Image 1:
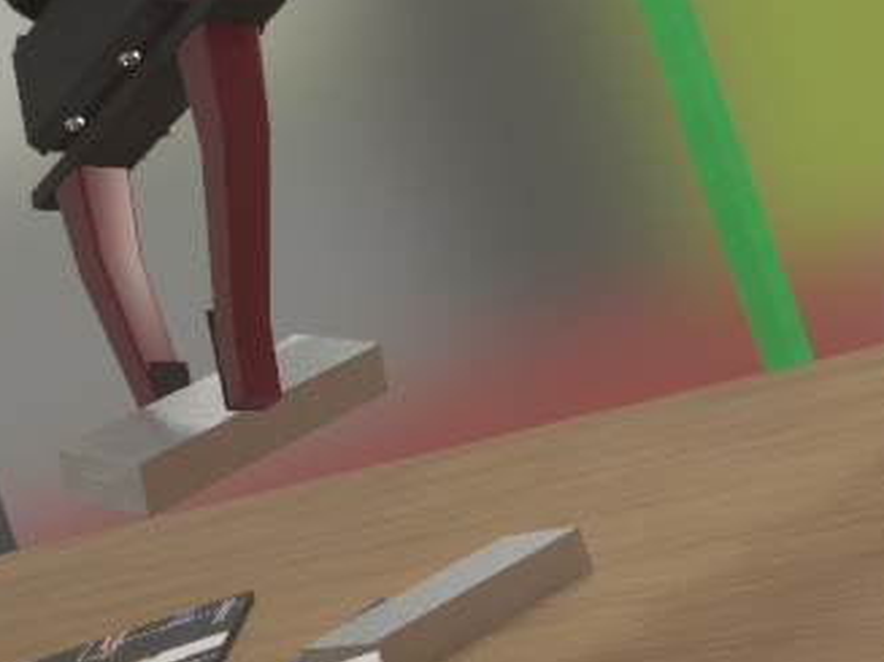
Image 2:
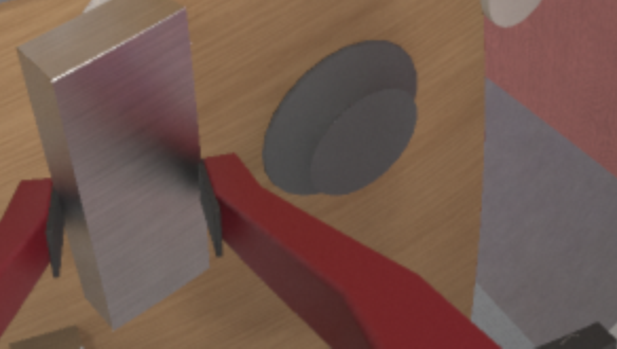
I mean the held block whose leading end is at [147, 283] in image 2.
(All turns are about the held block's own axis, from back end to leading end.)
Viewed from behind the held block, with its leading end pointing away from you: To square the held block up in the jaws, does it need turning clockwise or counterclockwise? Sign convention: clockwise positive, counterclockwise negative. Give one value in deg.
31

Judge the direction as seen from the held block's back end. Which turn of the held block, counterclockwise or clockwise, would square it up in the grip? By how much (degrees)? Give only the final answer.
31 degrees clockwise

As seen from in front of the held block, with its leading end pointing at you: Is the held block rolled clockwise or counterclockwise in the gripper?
clockwise

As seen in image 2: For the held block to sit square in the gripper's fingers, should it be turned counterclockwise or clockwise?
clockwise
